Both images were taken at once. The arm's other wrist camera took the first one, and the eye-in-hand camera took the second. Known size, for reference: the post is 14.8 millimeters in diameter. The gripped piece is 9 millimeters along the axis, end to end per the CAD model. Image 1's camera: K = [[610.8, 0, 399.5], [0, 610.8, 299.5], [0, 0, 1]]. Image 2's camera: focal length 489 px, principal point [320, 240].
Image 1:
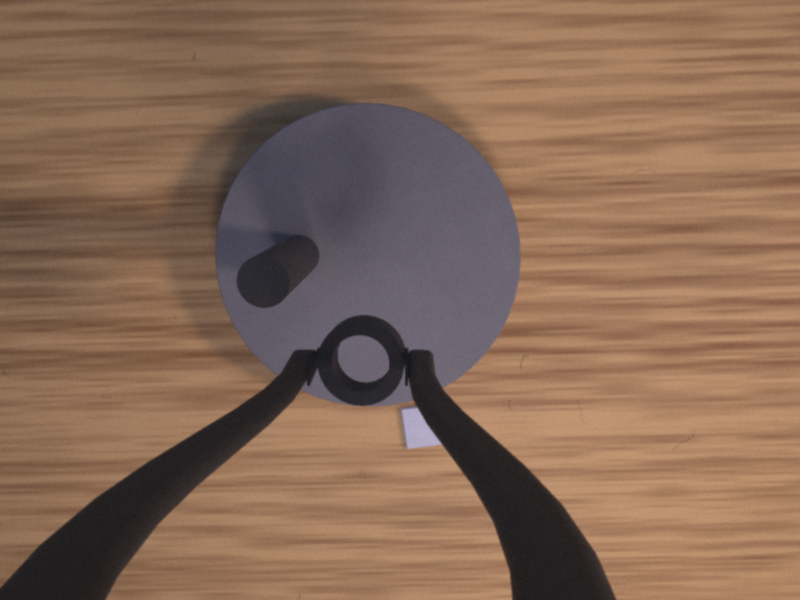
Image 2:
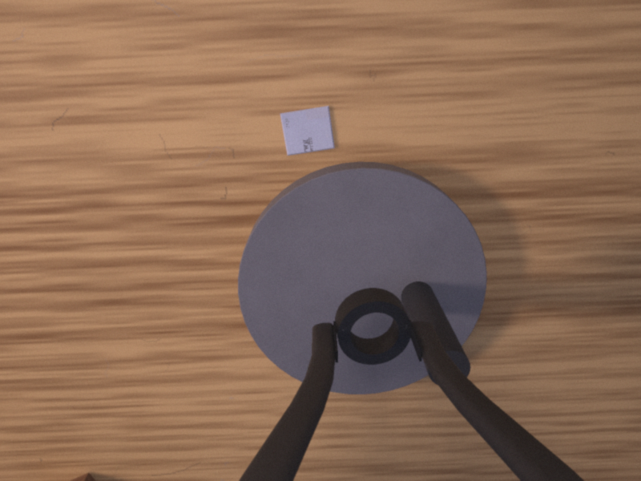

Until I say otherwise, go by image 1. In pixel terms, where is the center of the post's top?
[263, 281]
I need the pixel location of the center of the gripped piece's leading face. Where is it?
[364, 355]
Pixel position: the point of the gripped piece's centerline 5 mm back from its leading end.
[362, 360]
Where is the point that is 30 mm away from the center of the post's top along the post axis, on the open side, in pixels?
[232, 304]
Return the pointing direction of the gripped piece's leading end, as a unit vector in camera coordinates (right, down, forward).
[0.08, -0.15, 0.99]
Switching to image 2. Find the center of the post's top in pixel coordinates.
[449, 369]
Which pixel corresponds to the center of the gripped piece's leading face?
[370, 318]
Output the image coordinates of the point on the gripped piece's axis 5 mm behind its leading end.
[372, 327]
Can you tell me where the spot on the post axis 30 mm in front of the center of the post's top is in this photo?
[475, 430]
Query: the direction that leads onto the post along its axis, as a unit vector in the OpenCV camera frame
[-0.01, -0.34, 0.94]
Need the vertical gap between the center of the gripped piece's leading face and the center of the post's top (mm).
1.1
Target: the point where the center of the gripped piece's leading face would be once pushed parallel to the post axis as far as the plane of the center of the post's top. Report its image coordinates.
[369, 317]
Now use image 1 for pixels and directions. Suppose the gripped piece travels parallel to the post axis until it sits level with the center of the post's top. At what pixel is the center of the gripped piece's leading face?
[365, 354]
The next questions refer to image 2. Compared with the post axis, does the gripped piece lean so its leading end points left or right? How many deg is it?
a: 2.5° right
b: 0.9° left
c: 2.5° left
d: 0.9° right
c
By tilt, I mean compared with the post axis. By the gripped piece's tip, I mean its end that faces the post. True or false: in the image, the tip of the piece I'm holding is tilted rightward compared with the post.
False
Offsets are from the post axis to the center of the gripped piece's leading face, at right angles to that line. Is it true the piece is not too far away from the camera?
Yes
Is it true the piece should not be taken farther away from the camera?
No
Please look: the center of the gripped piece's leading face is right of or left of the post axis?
Left
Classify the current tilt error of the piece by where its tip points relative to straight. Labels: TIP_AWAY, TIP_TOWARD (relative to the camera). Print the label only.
TIP_TOWARD
